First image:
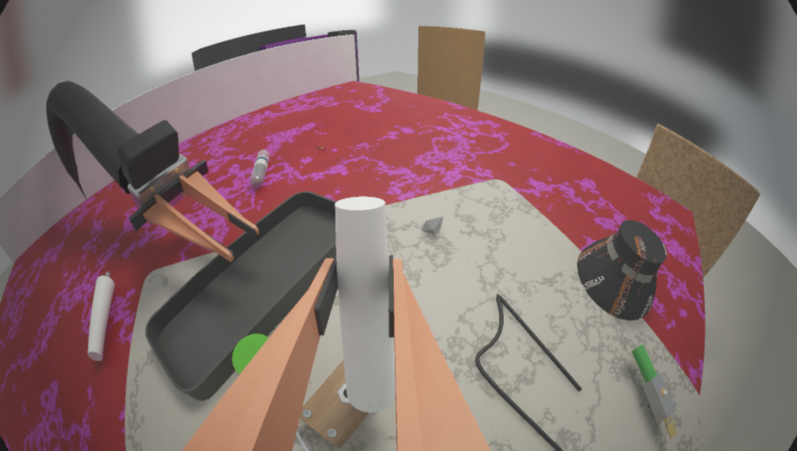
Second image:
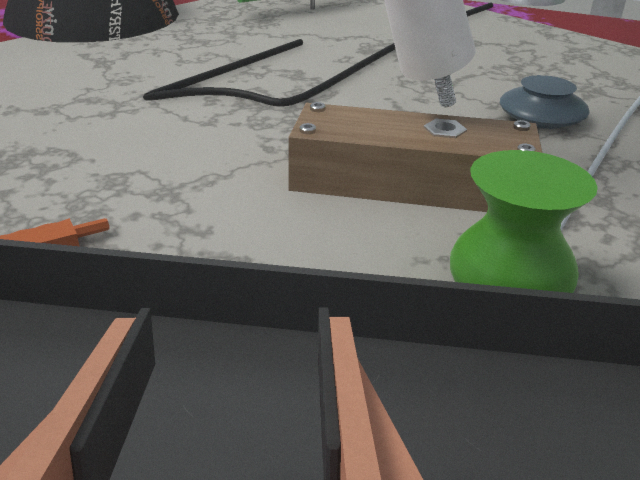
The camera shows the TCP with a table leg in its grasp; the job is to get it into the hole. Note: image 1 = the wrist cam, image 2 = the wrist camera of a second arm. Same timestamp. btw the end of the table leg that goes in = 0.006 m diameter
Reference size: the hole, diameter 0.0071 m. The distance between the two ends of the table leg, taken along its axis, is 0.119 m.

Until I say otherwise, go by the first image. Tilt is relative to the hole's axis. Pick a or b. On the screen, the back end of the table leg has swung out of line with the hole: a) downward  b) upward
b

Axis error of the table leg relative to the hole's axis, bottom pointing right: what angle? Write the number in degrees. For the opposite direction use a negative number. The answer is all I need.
-1

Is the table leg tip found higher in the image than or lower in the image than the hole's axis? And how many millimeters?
10.3 mm lower

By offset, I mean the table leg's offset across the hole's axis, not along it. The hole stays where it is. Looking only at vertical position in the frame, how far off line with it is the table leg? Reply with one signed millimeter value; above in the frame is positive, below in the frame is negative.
-10.3 mm
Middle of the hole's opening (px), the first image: (349, 393)
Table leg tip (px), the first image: (373, 410)
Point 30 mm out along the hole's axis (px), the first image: (339, 378)
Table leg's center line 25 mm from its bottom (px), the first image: (371, 385)
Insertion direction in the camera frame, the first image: [0.01, 0.75, 0.66]
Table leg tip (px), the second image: (448, 102)
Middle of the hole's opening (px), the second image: (445, 126)
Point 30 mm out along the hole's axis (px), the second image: (457, 38)
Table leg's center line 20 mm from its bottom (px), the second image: (436, 54)
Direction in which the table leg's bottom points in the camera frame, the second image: [0.33, 0.70, 0.63]
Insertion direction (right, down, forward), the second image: [-0.02, 0.83, 0.56]
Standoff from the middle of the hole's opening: 1.2 mm
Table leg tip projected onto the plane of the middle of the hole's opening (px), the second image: (447, 105)
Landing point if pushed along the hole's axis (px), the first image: (373, 410)
